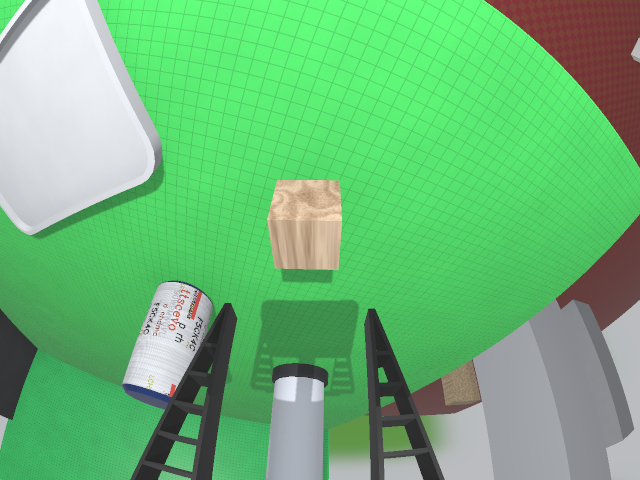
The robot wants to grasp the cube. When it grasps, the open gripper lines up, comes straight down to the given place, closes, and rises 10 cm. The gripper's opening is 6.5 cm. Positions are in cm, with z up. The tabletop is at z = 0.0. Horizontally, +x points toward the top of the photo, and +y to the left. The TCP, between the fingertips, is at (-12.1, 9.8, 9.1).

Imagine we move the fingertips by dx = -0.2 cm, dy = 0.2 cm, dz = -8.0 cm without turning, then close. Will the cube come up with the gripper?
Yes.
